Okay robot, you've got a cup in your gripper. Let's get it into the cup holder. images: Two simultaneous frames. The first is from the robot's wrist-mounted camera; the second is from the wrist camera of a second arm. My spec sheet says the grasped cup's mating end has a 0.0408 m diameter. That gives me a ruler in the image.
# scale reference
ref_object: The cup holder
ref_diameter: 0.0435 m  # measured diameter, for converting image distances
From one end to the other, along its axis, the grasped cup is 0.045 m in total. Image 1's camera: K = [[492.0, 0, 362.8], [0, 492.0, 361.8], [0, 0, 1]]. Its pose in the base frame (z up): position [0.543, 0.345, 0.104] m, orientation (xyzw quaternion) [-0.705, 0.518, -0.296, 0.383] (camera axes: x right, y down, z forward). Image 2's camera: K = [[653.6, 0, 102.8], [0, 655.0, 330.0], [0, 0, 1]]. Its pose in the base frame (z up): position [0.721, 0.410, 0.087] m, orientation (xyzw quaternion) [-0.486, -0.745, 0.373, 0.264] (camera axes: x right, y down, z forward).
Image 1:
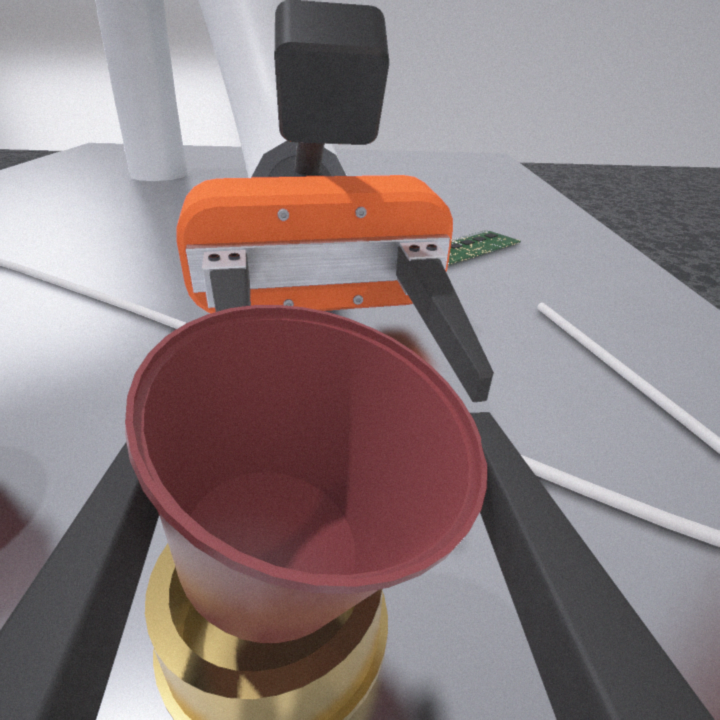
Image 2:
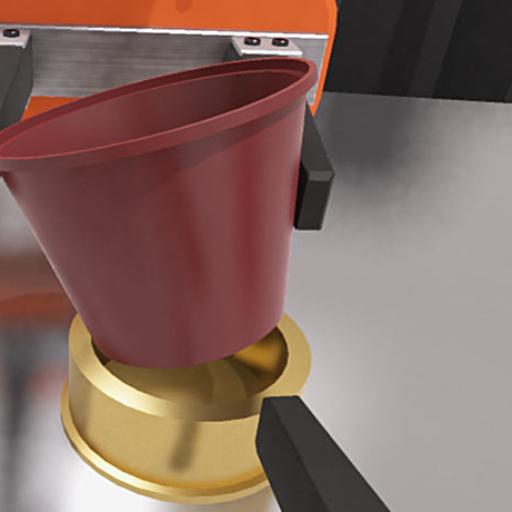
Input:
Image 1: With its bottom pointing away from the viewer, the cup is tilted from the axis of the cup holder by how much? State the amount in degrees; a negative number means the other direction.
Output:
+11
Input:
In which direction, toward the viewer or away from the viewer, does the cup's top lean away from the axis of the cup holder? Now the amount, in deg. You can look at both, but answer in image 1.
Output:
11° toward
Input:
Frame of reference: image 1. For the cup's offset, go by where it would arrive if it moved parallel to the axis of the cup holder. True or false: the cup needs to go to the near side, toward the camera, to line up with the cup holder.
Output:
True
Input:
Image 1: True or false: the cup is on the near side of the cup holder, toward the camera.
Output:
False
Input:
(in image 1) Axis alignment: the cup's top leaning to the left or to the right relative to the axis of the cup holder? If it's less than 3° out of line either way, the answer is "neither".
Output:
right
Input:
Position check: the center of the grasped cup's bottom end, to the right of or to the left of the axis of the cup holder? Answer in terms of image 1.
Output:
right
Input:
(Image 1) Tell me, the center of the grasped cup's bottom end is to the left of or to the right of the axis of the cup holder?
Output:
right
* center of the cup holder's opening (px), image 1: (268, 571)
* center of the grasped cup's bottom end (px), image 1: (272, 545)
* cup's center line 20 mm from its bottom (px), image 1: (291, 493)
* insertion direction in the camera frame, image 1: [-0.02, 0.85, 0.53]
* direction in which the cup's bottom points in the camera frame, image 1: [-0.31, 0.74, 0.59]
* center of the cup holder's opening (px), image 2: (188, 338)
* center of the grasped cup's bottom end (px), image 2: (186, 315)
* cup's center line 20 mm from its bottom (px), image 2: (168, 228)
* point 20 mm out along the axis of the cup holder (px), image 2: (199, 259)
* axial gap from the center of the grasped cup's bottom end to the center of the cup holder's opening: 7.0 mm
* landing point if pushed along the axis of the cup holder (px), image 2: (183, 342)
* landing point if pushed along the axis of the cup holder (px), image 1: (274, 565)
